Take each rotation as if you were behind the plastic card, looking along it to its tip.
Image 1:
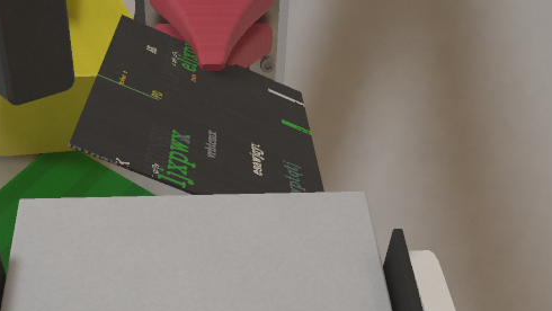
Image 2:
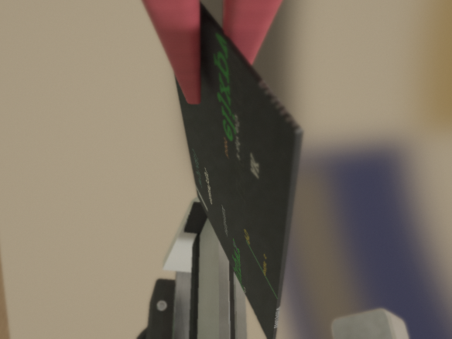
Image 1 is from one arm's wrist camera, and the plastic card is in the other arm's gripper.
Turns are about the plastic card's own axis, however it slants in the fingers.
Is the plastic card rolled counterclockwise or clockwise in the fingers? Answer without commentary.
Counterclockwise
